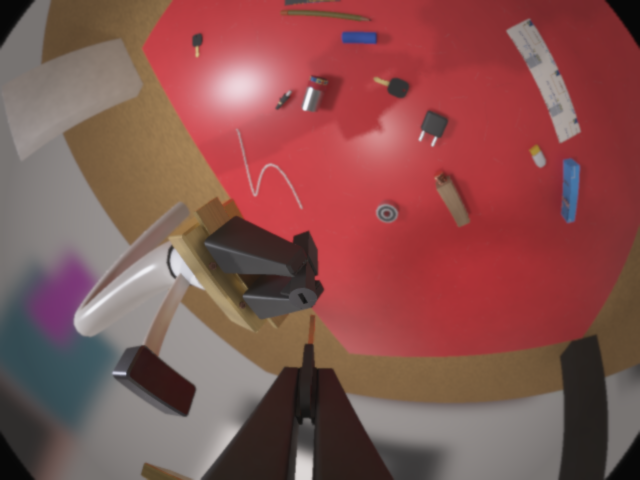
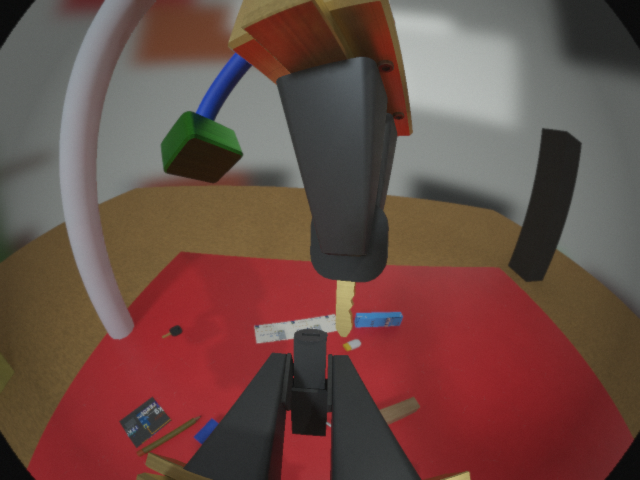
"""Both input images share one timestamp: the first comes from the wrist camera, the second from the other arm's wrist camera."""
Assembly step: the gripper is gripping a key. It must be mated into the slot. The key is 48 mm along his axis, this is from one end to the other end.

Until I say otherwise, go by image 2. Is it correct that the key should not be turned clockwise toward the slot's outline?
Yes

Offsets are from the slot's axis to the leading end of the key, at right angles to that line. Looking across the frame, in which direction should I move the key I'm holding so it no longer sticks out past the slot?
To the left.

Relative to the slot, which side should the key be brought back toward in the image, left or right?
Left

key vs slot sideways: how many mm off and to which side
12.3 mm, right

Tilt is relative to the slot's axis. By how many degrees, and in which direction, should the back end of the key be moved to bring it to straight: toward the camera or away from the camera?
3.3°, away from the camera
